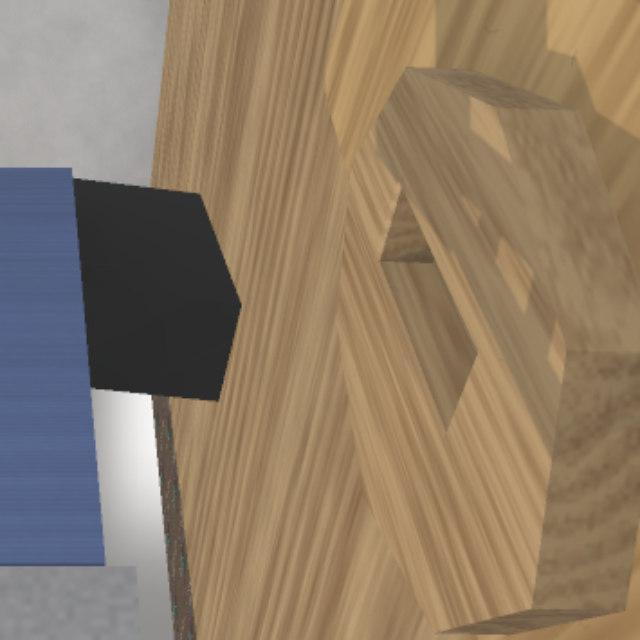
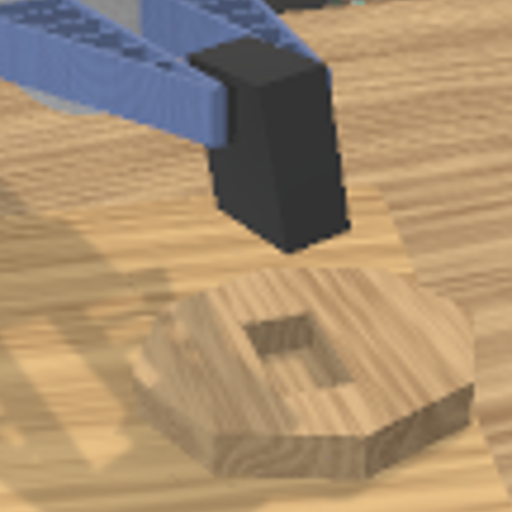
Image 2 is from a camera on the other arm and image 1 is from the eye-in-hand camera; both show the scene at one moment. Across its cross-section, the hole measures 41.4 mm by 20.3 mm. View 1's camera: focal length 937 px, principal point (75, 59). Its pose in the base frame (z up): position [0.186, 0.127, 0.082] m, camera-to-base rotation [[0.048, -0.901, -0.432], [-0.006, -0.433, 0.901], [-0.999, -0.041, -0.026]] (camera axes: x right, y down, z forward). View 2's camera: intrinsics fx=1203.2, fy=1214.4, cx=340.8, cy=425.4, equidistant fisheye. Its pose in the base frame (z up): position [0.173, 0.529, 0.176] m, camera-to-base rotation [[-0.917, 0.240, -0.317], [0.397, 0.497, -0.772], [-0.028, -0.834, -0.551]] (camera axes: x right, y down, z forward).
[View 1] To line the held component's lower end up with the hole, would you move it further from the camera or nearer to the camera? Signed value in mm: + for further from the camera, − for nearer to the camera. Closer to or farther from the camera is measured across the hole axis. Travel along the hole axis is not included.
1.8
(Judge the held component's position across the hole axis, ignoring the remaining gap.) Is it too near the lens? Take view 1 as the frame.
Yes
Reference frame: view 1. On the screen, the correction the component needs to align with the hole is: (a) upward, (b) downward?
(b) downward
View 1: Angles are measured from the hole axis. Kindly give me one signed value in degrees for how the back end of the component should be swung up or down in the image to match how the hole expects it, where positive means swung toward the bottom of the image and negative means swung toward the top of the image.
+4°
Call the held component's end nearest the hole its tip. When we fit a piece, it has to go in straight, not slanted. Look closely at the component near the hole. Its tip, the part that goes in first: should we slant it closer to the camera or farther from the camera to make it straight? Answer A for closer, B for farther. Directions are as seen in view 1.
A
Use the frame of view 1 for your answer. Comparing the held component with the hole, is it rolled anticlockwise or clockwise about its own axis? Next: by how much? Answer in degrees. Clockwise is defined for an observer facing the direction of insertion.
14 degrees anticlockwise
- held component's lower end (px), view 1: (208, 287)
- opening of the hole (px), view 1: (418, 300)
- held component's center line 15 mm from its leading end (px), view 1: (126, 278)
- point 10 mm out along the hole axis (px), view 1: (364, 298)
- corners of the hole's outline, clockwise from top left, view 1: (398, 184), (474, 351), (442, 434), (375, 261)
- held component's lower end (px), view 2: (281, 218)
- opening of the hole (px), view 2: (296, 350)
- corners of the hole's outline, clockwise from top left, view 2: (242, 322), (310, 310), (355, 381), (279, 395)
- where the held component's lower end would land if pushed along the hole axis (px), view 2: (288, 350)
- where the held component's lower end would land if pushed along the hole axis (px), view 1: (422, 295)
